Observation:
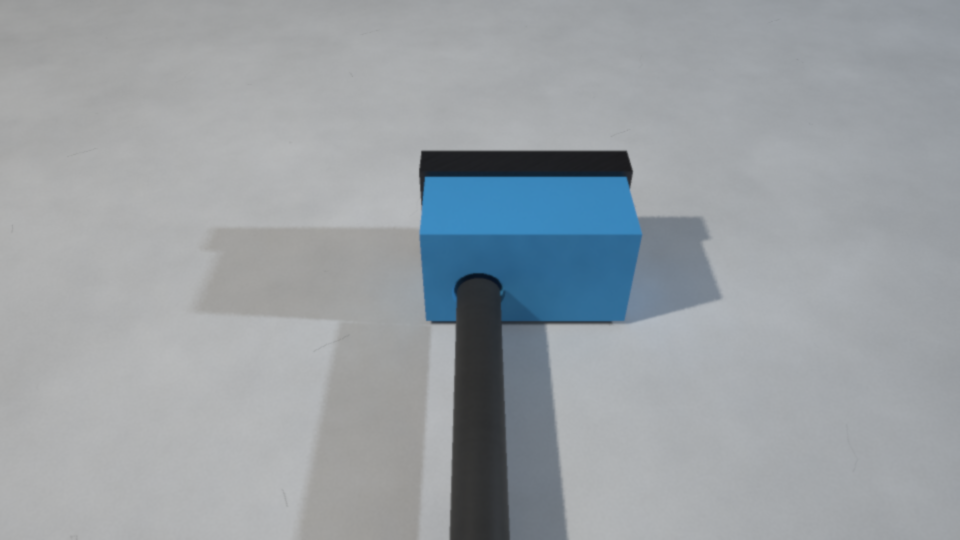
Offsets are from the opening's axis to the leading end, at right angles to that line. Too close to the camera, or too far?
Too close.
